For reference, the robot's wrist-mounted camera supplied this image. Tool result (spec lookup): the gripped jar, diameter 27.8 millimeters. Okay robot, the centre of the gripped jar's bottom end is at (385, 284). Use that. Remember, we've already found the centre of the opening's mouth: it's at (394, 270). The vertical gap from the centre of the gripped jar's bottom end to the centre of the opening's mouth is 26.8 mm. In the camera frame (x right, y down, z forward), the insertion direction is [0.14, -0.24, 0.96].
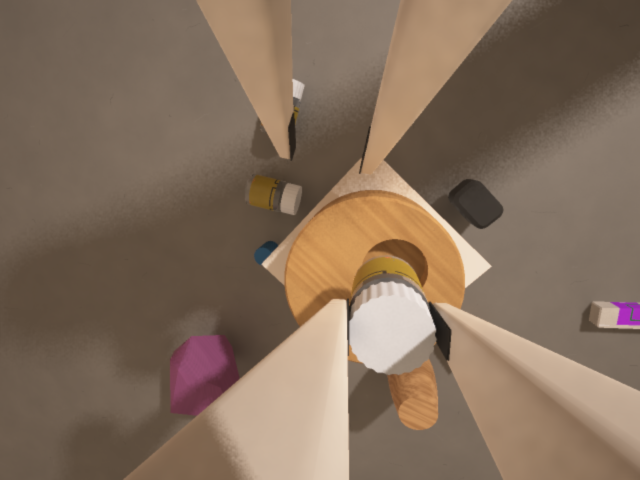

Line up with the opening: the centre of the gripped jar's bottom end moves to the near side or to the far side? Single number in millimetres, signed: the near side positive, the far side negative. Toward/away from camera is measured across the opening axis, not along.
-3.7
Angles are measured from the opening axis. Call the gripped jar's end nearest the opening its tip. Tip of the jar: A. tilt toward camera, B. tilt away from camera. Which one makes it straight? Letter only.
A
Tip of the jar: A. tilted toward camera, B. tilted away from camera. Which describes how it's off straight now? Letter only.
B
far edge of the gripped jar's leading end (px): (389, 310)
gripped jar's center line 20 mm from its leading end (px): (387, 303)
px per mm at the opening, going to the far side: 1.9
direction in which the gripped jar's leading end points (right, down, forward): [0.15, -0.21, 0.97]
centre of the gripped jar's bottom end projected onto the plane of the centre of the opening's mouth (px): (382, 265)
